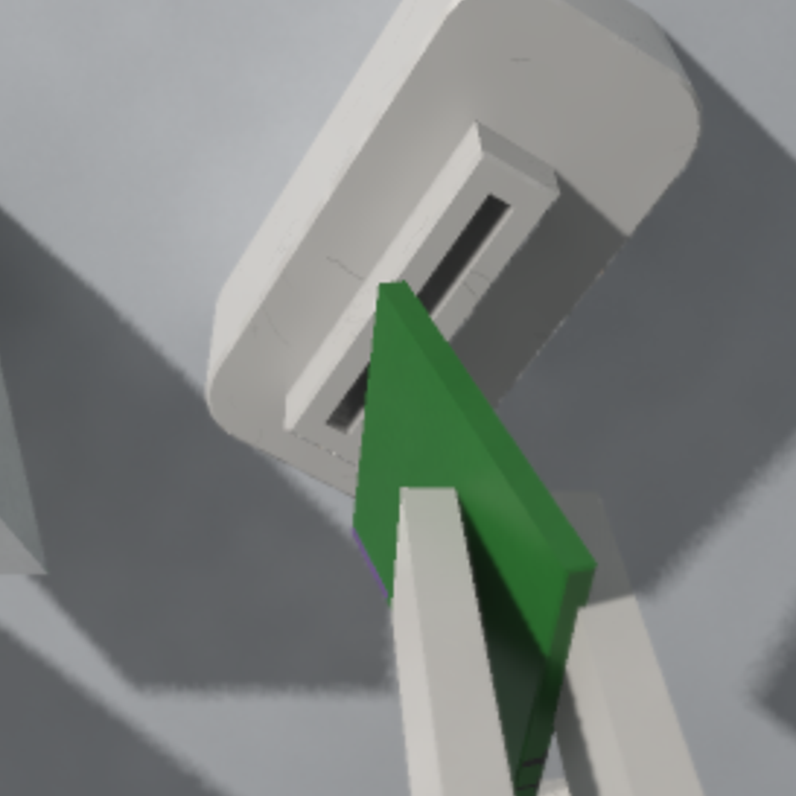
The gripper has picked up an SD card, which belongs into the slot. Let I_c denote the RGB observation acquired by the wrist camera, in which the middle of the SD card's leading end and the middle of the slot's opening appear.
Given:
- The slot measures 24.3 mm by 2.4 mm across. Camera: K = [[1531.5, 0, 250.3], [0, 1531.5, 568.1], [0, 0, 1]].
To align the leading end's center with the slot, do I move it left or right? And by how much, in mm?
4 mm right

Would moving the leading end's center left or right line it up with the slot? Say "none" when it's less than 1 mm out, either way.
Right

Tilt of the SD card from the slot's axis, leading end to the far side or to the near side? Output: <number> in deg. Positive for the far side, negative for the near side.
-8.4

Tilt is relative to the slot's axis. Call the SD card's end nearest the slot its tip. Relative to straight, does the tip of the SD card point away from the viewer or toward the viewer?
toward

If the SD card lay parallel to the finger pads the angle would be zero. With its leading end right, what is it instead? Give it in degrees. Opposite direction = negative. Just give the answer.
-17.5

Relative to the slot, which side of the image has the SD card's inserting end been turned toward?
Left

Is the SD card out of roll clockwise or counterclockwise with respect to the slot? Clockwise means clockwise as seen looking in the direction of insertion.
Counterclockwise

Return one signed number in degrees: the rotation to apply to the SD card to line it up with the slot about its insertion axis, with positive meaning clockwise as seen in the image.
28.3

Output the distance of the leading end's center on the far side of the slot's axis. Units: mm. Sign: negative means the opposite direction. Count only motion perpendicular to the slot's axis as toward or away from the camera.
3

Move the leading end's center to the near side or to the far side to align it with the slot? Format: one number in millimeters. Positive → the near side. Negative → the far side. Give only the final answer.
3

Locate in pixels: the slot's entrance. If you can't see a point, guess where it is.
[415, 321]

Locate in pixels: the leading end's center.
[375, 413]

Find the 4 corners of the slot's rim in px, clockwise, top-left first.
[489, 192], [515, 208], [348, 436], [324, 423]

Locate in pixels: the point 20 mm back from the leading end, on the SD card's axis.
[474, 583]

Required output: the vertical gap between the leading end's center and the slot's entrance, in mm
9

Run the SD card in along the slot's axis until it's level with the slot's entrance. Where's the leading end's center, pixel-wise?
[373, 354]
